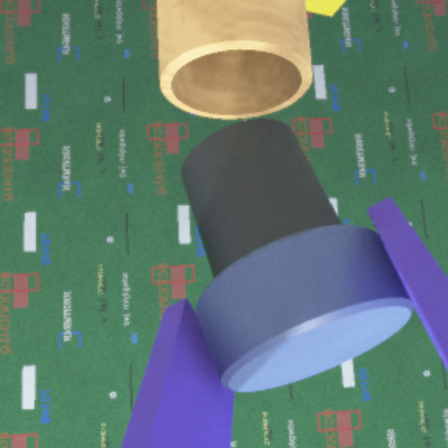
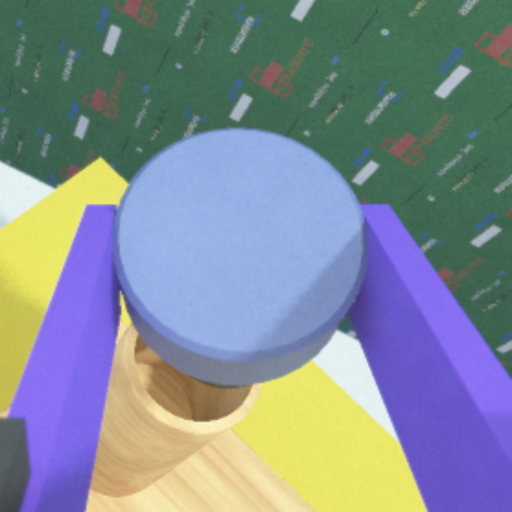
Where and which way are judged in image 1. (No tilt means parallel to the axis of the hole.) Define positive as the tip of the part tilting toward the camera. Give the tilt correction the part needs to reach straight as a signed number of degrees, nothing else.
11

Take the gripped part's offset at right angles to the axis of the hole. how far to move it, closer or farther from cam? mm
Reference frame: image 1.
closer, 1.3 mm

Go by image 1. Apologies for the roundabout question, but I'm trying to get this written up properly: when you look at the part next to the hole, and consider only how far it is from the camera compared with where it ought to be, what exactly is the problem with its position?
It's too far from the camera

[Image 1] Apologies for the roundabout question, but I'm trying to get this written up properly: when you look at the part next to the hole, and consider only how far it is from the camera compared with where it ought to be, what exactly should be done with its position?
Move it closer to the camera

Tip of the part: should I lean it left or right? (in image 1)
Right.

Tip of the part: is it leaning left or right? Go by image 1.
Left.

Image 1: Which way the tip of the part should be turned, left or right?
It should be turned to the right.
